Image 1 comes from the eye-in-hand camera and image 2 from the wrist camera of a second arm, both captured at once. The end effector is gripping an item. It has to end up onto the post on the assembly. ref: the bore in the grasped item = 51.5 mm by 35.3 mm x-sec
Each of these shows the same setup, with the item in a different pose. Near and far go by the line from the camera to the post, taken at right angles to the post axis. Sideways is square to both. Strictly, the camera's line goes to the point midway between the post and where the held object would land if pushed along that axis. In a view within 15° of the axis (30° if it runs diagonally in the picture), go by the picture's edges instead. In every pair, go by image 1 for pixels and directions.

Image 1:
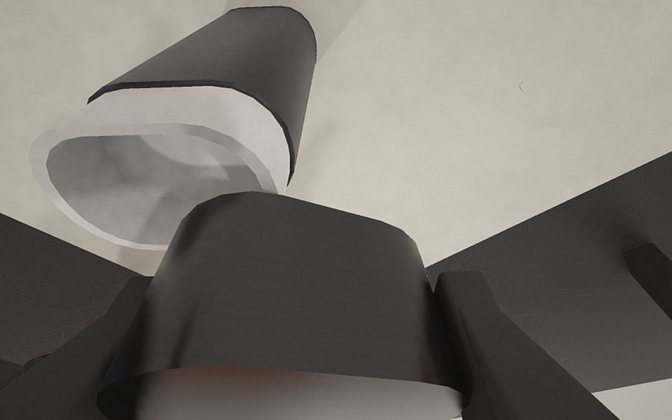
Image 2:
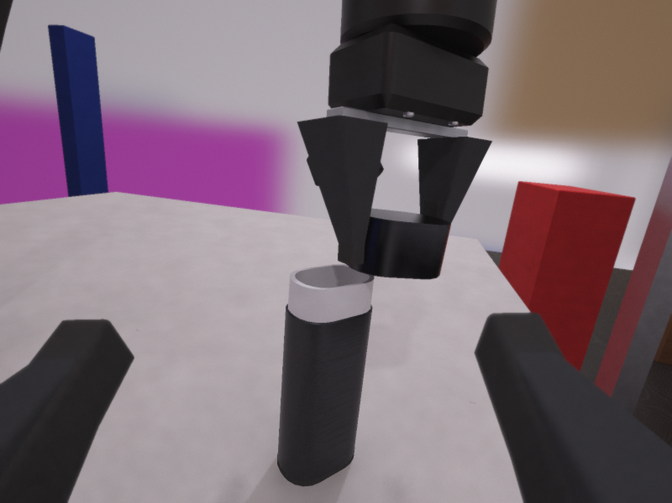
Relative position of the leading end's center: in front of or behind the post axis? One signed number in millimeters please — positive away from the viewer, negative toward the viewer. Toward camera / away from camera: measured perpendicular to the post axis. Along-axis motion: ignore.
0.6
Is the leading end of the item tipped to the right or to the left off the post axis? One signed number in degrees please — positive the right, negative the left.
-3
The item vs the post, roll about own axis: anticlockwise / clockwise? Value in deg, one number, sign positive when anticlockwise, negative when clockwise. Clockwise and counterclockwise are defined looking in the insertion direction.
-23
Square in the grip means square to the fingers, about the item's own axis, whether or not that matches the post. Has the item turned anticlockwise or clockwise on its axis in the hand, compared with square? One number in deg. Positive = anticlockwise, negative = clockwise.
-23
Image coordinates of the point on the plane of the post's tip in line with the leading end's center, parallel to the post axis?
(306, 245)

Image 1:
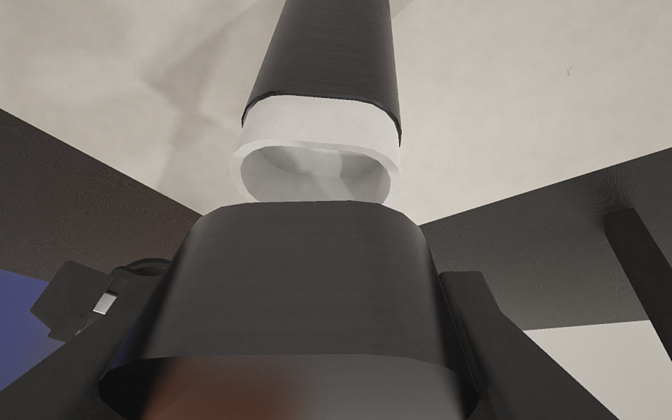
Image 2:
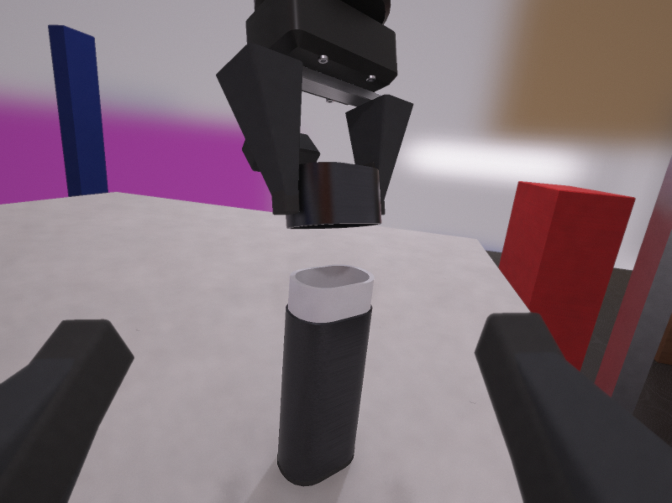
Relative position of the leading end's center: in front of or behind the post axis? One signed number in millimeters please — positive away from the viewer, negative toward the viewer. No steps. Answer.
-3.3
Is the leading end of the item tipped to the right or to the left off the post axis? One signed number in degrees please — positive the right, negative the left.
-1
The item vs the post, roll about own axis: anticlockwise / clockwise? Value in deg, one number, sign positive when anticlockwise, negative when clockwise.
5
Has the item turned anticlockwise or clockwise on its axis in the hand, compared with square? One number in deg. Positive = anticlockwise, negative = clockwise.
0
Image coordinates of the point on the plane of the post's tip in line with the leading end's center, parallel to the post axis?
(319, 178)

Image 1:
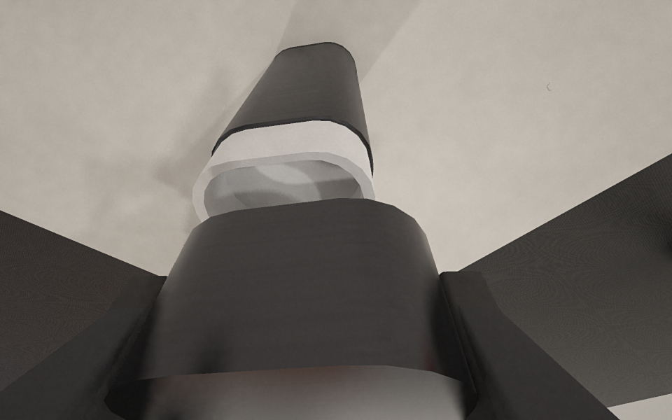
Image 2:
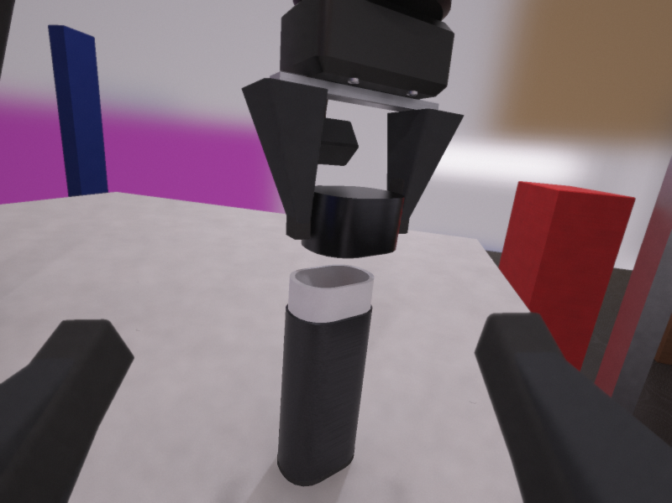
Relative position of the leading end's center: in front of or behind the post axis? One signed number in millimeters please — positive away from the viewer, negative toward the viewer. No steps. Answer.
0.7
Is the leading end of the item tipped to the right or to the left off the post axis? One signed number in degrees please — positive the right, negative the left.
-1
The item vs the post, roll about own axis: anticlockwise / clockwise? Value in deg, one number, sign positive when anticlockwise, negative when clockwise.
1
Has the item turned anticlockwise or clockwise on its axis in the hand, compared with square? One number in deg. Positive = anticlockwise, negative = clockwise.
7
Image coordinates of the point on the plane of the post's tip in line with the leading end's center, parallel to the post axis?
(312, 216)
